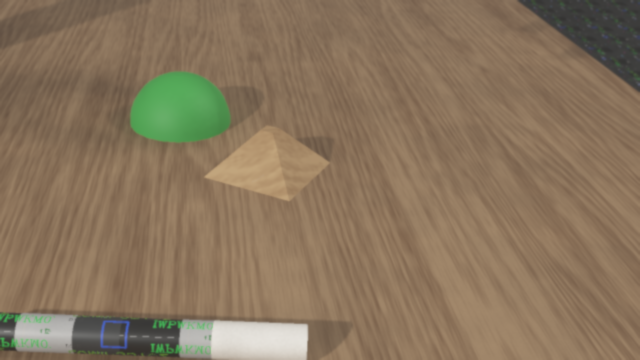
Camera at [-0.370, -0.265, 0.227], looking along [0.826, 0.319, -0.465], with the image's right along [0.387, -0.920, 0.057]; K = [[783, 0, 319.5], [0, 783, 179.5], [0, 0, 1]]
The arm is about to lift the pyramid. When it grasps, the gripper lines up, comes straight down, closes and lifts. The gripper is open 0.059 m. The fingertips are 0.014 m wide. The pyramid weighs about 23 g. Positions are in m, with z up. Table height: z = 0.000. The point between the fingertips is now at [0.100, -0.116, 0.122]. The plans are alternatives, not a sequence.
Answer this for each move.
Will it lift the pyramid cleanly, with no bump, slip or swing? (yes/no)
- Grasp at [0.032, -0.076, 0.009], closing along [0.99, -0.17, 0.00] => no
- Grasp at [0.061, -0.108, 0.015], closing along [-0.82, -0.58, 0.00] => no
